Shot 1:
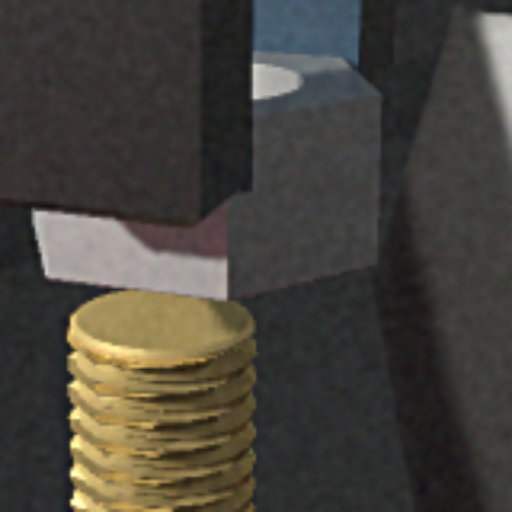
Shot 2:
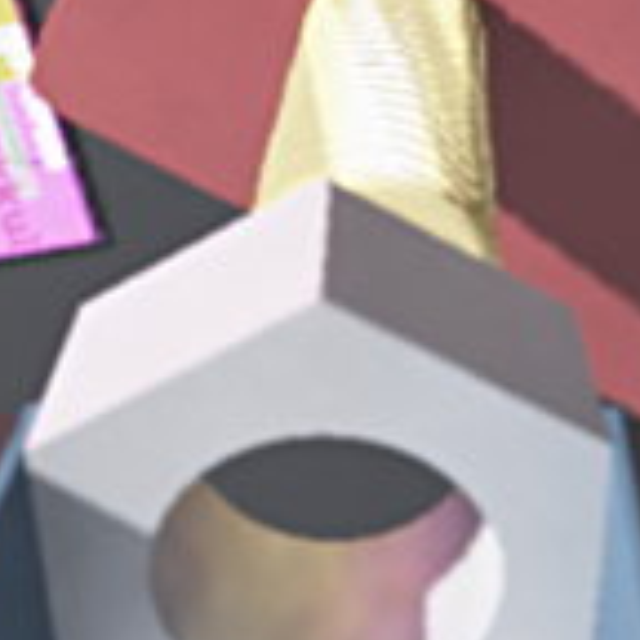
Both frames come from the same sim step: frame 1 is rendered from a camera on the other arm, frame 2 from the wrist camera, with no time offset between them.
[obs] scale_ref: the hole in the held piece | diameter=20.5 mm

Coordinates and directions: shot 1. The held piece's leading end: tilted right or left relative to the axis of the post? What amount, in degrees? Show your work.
Leading end at (198, 246)
10 mm back along its center line: (198, 149)
If it were straight, that would be at (198, 151)
The difference has a component of 0.1 px right
At about 10.12 px/mm, that's 0.1 / 10.12 = 0.0 mm
Its rear end leans asin(0.0 / 10) = 0° that way
Answer: 0°
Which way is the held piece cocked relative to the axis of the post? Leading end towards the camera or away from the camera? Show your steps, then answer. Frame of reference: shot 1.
If it were straight, the held piece would be seen about 71° from end-on
It's seen about 74° from end-on
Its rear end leans 74 - 71 = 3° away from the camera, so its leading end points towards the camera
Answer: Towards
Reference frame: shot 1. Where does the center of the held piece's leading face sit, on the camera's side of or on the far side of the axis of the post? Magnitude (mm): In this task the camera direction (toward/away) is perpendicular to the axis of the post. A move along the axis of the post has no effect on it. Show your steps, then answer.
Shot 1: leading end at (198, 246), post at (161, 317)
Shot 2: leading end at (333, 424), post at (368, 299)
Let g be the gap along the axis, d the offset away from shot 1's camera, and s the offset to the right in shot 1
s ≈ 3.8 mm
In shot 1 it looks 7.1 mm out along the axis: 0.93 g + 0.36 d = 7.1
In shot 2 it looks -1.5 mm across the axis (right is positive): 0.88 d + 0.47 s = -1.5
Solving: g = 9.1 mm, d = -3.7 mm
Answer: 3.7 mm to the camera's side
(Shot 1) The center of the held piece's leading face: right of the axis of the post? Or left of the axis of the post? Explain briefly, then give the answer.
Leading end at (198, 246), post at (161, 317)
Gap along the axis ≈ 9.1 mm
Pushed straight on, it lands at (198, 330)
Its miss has a component of 36.9 px right
Scale that way ≈ 9.72 px/mm
Offset = 36.9 / 9.72 = 3.8 mm
Answer: Right
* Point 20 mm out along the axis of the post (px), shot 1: (160, 132)
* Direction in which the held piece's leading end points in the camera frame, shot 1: [0.02, 0.96, 0.28]
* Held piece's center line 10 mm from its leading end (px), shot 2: (329, 510)
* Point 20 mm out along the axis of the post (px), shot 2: (352, 456)
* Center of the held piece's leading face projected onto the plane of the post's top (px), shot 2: (342, 357)
